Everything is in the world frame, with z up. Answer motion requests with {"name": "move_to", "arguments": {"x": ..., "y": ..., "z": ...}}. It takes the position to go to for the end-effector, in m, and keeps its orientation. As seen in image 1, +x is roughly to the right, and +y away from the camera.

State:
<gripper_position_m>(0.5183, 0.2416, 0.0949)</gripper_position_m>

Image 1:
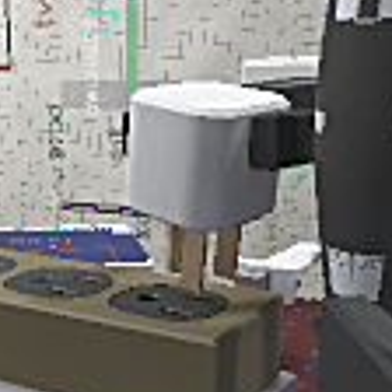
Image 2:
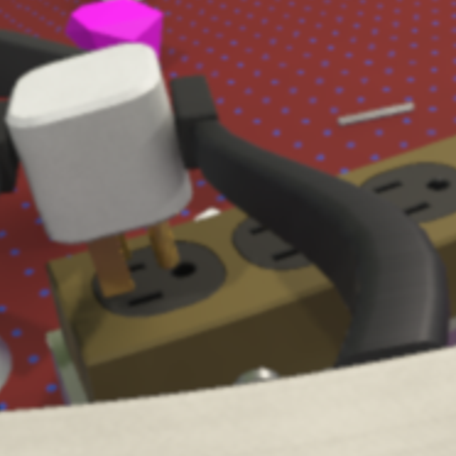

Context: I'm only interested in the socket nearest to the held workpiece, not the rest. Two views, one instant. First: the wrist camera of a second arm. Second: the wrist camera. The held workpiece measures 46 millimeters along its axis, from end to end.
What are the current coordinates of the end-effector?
(0.5183, 0.2416, 0.0949)
